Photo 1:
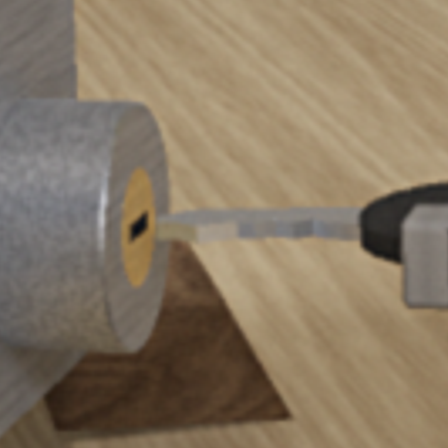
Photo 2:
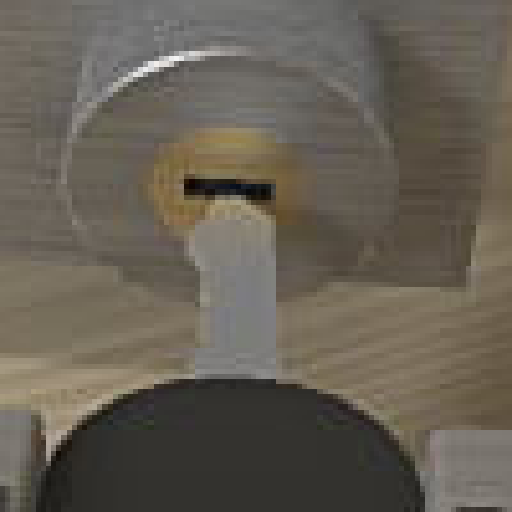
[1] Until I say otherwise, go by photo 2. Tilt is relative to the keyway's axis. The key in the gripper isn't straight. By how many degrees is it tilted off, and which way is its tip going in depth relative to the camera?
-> 2.6°, tip away from the camera
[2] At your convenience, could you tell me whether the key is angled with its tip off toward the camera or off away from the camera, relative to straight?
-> Away
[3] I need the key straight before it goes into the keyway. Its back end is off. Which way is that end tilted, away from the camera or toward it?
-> Toward the camera.
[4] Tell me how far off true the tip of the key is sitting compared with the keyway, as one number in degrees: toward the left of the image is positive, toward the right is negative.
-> 2.8°
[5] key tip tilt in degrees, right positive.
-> -2.8
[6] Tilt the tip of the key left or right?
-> Right
